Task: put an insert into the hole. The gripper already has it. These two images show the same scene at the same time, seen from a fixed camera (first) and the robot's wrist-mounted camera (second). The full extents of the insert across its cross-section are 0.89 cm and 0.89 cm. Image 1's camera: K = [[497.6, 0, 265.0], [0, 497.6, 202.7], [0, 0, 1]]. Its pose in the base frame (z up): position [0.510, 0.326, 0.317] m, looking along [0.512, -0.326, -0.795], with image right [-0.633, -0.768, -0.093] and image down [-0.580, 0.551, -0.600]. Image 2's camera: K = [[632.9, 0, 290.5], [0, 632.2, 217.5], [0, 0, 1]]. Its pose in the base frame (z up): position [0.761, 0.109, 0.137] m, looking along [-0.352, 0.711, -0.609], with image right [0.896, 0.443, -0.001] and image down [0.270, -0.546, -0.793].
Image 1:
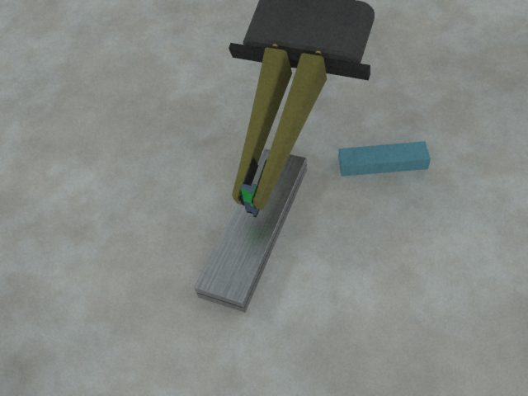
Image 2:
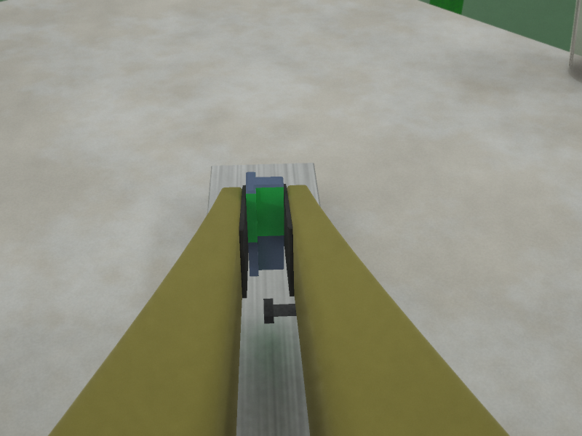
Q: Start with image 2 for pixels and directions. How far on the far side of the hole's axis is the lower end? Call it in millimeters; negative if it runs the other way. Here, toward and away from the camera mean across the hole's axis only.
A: 6
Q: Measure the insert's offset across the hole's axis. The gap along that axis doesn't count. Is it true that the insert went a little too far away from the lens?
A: Yes
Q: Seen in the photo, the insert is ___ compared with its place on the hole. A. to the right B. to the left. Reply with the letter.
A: B
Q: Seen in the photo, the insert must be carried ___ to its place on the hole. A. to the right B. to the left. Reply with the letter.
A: A
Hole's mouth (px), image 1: (252, 211)
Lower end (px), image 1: (252, 210)
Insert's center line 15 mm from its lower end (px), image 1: (249, 197)
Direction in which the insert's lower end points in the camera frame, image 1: [0.10, 0.60, 0.79]
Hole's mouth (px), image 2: (281, 310)
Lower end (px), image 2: (266, 265)
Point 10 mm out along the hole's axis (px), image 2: (280, 282)
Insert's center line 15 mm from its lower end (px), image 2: (265, 220)
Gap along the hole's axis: 11 mm
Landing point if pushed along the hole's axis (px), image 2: (267, 295)
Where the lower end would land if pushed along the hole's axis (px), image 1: (254, 218)
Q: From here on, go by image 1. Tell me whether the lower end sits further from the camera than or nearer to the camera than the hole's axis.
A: Nearer
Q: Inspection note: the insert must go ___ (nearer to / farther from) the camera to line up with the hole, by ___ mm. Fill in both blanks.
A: Farther from, 7 mm
